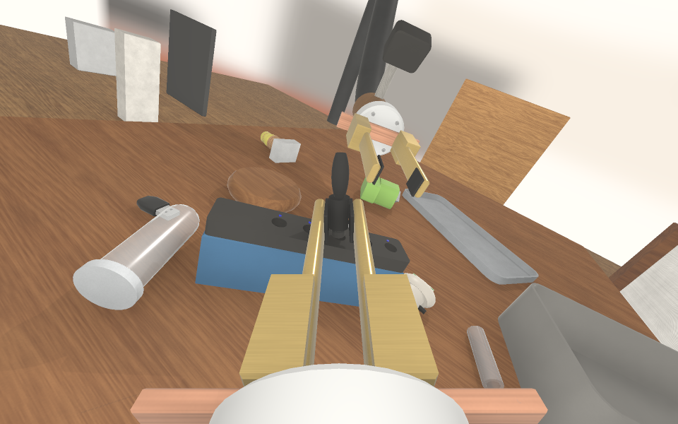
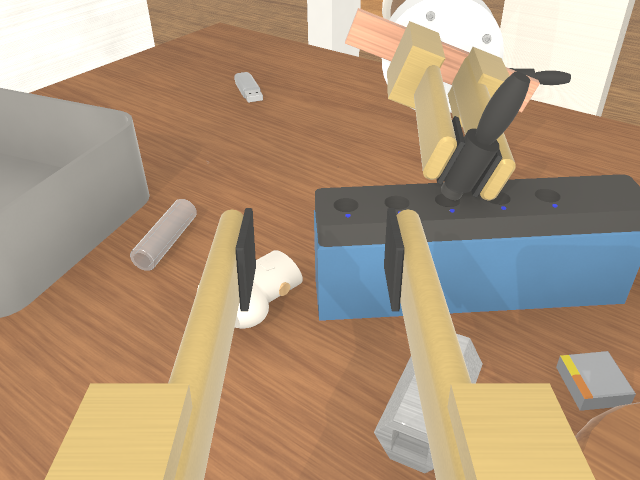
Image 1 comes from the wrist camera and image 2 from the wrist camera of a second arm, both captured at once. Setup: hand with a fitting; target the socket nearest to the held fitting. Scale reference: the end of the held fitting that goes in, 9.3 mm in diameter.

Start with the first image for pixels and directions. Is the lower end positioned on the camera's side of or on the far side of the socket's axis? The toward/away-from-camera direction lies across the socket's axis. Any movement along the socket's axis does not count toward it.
Camera's side
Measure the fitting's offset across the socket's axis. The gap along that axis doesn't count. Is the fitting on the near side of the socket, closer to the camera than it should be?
Yes
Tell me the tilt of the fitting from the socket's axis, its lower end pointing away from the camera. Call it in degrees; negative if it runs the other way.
-2
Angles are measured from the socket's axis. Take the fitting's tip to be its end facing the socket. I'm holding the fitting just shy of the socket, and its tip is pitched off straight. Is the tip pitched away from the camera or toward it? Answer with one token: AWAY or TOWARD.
TOWARD
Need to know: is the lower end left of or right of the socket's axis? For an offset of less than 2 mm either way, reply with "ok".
ok
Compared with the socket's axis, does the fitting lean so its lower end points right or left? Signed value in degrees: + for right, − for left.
20
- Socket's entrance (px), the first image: [338, 235]
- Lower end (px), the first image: [338, 235]
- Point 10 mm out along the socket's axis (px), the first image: [343, 224]
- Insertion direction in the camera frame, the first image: [-0.35, 0.82, 0.46]
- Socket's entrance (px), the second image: [447, 200]
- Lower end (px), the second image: [450, 193]
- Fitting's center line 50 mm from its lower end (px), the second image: [511, 94]
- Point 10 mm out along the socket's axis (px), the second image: [450, 179]
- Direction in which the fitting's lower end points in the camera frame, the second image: [-0.30, 0.67, 0.68]
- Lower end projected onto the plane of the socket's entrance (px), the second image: [449, 196]
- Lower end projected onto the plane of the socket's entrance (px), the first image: [337, 237]
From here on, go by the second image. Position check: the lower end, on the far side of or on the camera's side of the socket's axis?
Far side
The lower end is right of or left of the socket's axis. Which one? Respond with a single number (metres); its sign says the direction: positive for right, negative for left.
0.0008
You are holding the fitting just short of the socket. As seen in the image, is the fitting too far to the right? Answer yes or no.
Yes
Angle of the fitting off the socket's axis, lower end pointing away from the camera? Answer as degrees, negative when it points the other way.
3
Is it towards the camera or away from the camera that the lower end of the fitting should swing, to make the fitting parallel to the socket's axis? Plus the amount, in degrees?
Towards, 3 degrees
